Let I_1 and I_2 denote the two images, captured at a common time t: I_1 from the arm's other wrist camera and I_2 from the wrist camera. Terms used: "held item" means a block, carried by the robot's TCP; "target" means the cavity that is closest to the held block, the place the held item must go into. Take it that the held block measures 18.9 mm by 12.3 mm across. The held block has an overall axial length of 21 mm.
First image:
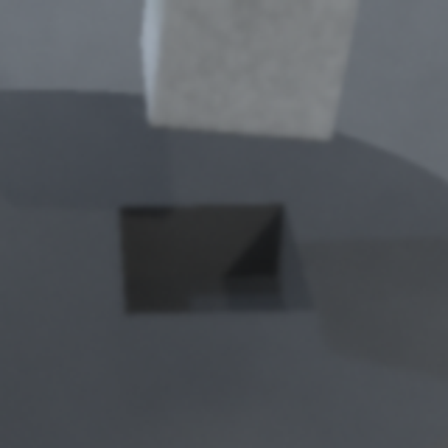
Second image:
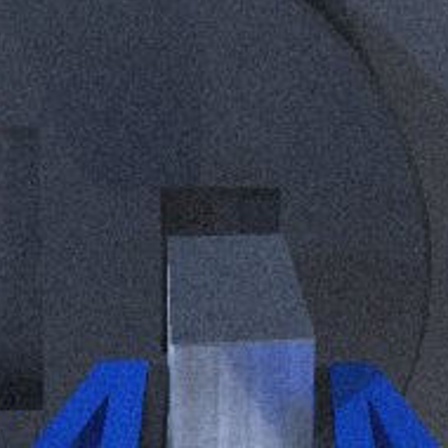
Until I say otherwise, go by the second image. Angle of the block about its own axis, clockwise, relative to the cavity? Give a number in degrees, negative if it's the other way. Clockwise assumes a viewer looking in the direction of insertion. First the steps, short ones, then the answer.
Across its leading end, its midline runs from (166, 322) to (282, 318)
Matched to the cavity, that would run from (166, 322) to (282, 317)
So it's rolled about 0°
Answer: 0
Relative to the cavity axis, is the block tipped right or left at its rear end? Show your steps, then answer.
Leading end at (225, 320)
10 mm back along its center line: (232, 375)
If it were straight, that would be at (223, 376)
The difference has a component of 9.7 px right
At about 10.42 px/mm, that's 9.7 / 10.42 = 0.9 mm
Its rear end leans asin(0.9 / 10) = 5° that way, so its leading end points left
Answer: Right
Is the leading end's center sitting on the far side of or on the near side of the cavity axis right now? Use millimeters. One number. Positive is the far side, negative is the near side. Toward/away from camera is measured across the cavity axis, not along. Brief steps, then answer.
The second image: leading end at (225, 320), cavity at (220, 271)
The first image: leading end at (229, 91), cavity at (210, 255)
Let g be the gap along the axis, d the offset away from the second image's camera, and s the offset to the right in the second image
s ≈ 0.7 mm
In the second image it looks 4.8 mm out along the axis: 0.45 g + 0.89 d - 0.01 s = 4.8
In the first image it looks 10.9 mm out along the axis: 0.93 g - 0.37 d + 0.02 s = 10.9
Solving: g = 11.5 mm, d = -0.4 mm
Answer: -0.4
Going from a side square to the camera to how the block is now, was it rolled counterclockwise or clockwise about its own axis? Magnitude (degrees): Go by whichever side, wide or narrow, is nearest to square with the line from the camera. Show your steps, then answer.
Across its leading end, its midline runs from (166, 322) to (282, 318)
Square to the camera, that would run from (167, 330) to (282, 310)
So it's rolled about 8° clockwise
Answer: 8° clockwise
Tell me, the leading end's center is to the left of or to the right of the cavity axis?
Right
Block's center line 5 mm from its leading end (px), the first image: (240, 12)
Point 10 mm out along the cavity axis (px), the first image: (218, 116)
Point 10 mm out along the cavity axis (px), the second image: (218, 317)
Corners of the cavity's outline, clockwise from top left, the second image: (160, 187), (280, 187), (279, 355), (161, 354)
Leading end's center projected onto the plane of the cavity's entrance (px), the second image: (226, 268)
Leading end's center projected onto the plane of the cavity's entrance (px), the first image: (219, 252)
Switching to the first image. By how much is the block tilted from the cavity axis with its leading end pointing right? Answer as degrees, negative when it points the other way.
-5
